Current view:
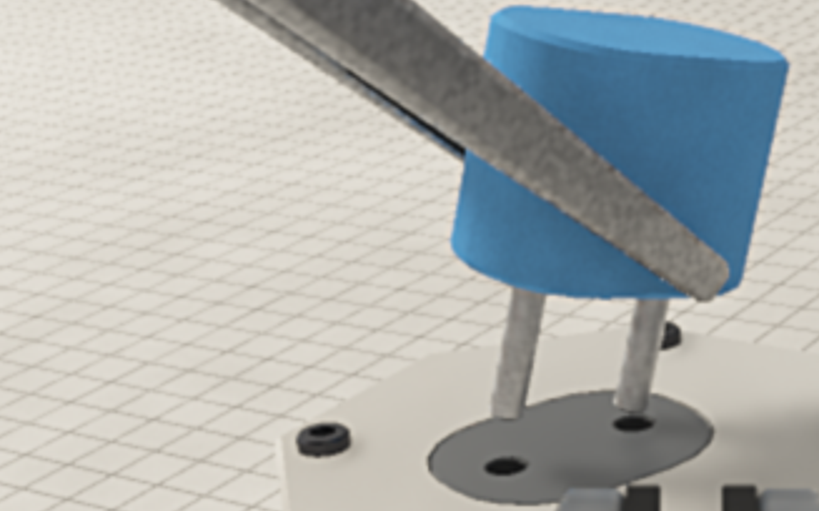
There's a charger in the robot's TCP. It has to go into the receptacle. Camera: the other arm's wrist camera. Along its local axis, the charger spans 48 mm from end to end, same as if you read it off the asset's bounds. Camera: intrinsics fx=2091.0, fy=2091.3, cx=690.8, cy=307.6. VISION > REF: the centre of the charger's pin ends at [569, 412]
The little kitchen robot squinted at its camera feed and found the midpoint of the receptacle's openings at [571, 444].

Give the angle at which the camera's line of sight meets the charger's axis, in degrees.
71 degrees
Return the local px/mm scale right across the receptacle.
8.0
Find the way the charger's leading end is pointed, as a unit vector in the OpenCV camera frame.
[-0.20, 0.94, 0.27]
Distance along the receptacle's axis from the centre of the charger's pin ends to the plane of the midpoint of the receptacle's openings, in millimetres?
4.3 mm
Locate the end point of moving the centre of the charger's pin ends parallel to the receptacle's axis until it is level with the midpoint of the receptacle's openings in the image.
[571, 444]
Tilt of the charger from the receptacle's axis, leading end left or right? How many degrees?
left, 15 degrees
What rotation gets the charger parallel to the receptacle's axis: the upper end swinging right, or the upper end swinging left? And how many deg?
left, 15 degrees
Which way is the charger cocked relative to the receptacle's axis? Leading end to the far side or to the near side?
near side
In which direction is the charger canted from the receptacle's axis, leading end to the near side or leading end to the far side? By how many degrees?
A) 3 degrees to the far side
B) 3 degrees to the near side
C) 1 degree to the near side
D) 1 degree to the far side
B
